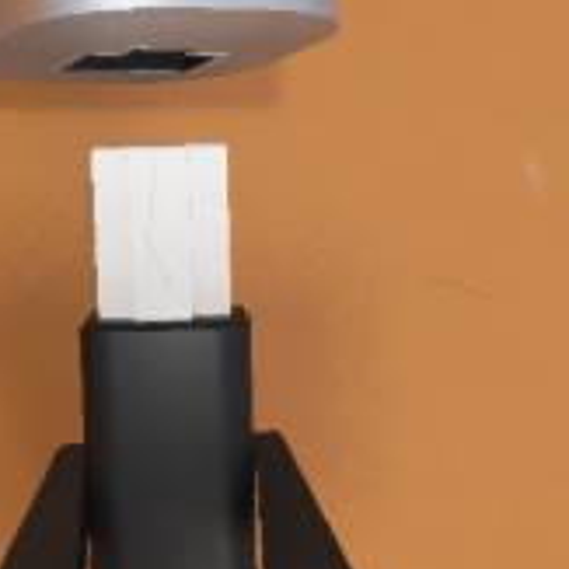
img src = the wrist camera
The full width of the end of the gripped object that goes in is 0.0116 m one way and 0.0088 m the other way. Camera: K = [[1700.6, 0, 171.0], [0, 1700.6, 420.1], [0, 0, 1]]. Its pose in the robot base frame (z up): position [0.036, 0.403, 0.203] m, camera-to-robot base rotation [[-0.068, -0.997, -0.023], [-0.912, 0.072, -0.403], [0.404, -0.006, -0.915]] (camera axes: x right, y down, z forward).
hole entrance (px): [138, 63]
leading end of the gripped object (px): [160, 145]
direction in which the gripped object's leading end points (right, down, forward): [-0.03, -0.98, -0.18]
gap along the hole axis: 6.9 mm
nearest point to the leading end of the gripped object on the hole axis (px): [143, 142]
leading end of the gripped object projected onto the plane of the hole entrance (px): [155, 67]
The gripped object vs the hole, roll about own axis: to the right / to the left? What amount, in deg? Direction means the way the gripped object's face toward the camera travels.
left, 26.5°
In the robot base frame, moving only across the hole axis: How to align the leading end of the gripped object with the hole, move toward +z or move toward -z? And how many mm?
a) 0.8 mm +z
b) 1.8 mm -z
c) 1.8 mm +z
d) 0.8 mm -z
c
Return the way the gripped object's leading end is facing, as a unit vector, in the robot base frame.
[0.99, 0.03, 0.15]
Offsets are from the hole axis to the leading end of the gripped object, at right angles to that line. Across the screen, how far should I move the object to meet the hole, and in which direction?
1.5 mm to the left
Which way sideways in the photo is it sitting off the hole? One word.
right
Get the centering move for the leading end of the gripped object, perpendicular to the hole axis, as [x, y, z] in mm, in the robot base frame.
[0.0, 2.4, 1.8]
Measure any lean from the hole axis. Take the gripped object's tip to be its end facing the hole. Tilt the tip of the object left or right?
Left
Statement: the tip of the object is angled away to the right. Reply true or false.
true
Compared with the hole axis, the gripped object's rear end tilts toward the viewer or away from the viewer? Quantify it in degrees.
away, 8.8°
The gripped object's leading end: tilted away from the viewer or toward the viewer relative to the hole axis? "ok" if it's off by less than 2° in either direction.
toward
